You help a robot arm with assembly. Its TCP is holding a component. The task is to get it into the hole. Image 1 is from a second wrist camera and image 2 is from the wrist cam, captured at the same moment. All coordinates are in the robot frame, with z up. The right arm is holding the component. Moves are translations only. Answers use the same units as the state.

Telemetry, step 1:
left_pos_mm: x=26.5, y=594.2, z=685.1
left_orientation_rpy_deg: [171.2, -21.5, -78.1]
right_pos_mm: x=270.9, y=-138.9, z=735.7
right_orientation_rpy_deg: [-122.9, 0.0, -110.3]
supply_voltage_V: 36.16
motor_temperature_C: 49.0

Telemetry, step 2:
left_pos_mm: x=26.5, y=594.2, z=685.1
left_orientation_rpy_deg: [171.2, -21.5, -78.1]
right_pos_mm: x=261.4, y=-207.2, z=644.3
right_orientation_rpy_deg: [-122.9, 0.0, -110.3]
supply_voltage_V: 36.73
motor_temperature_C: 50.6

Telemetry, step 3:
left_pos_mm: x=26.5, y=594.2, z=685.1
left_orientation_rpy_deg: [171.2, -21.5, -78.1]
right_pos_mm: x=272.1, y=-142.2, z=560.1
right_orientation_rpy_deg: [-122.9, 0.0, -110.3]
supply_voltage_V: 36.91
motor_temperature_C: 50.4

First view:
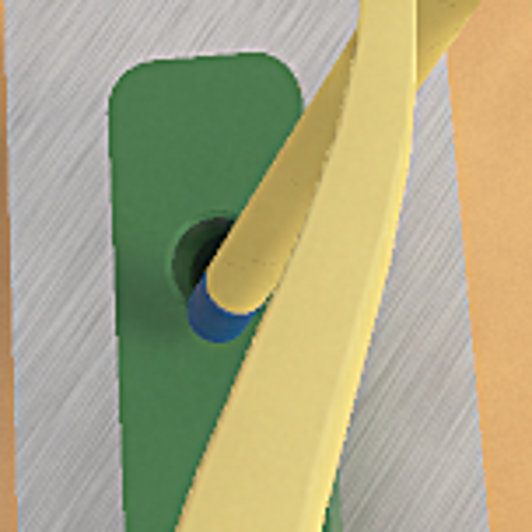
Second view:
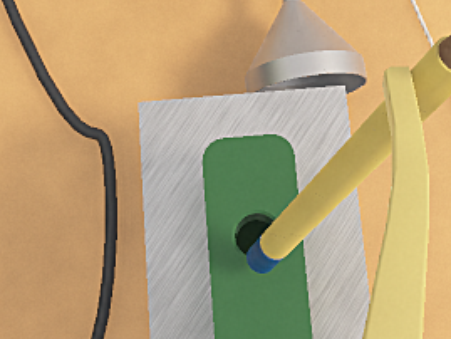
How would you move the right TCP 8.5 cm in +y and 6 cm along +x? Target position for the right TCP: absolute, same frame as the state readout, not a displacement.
x=332.1, y=-57.2, z=560.1
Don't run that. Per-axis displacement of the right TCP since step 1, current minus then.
x=1.2, y=-3.3, z=-175.6
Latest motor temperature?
50.4 C
